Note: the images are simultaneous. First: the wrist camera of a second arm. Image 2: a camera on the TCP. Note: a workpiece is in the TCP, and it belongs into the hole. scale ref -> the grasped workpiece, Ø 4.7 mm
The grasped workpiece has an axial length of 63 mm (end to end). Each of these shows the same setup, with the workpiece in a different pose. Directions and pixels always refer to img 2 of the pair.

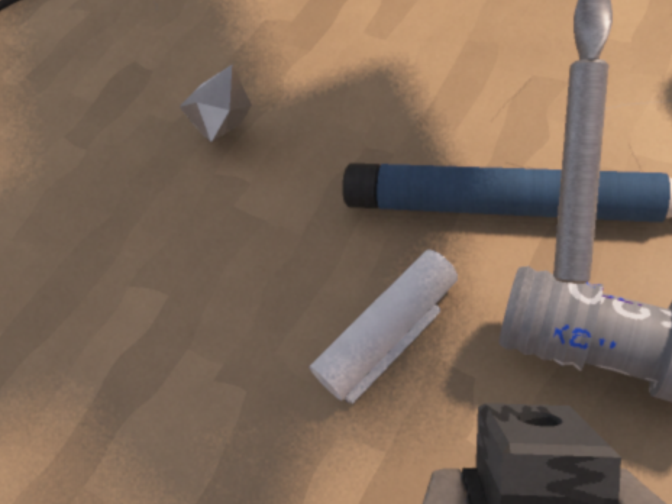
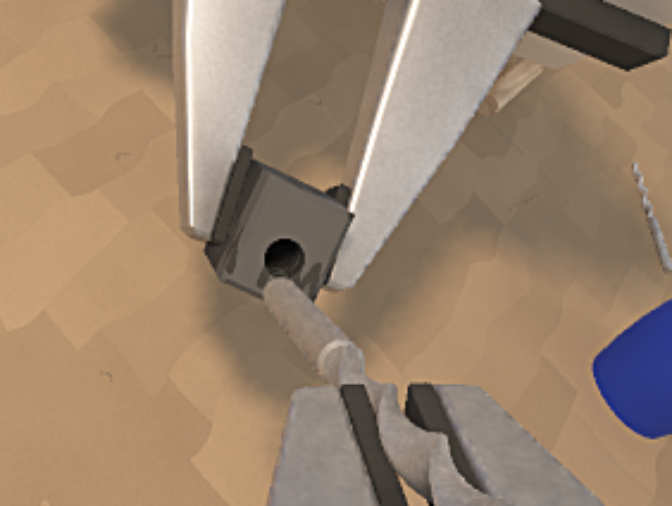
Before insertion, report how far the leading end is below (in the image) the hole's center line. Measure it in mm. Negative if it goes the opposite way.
-0.1
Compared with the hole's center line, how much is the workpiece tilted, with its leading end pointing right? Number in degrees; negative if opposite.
0
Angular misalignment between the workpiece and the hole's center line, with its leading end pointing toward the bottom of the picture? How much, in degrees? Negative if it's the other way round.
+3

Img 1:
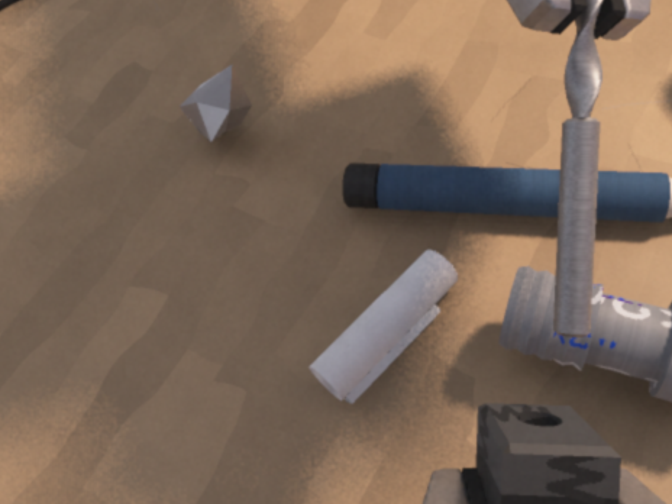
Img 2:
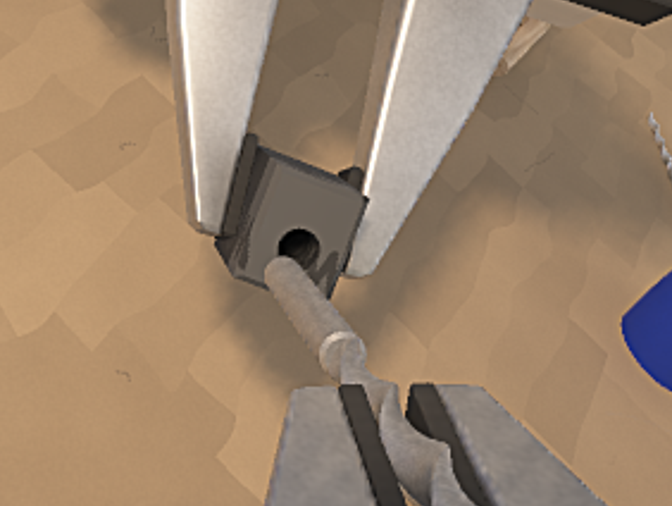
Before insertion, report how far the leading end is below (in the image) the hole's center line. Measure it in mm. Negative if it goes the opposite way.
+0.1
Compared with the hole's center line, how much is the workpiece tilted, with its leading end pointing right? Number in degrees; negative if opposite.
0
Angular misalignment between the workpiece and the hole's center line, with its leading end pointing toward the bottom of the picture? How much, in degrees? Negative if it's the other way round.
0

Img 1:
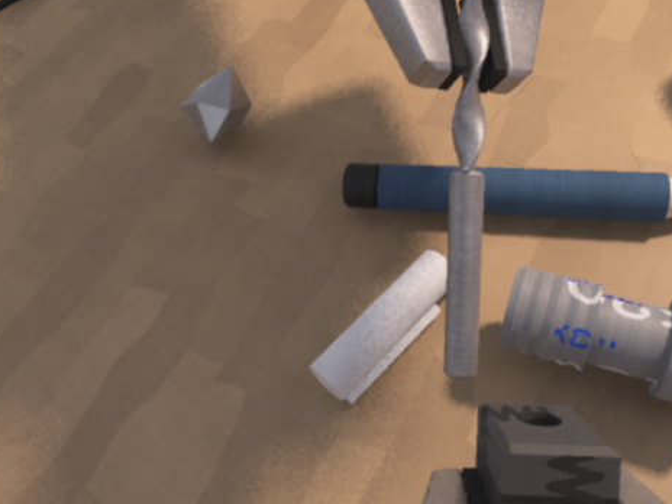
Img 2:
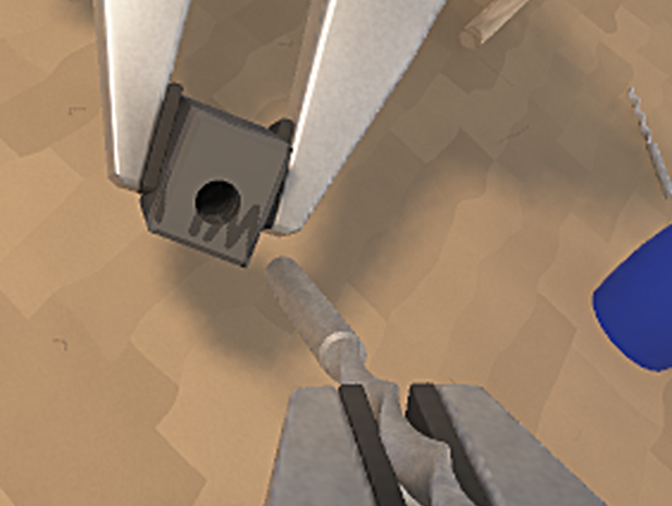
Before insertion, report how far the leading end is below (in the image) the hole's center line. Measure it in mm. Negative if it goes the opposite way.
+8.1
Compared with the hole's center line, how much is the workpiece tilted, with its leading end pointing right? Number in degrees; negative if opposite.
0
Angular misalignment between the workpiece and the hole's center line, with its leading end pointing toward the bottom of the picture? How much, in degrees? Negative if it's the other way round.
+1
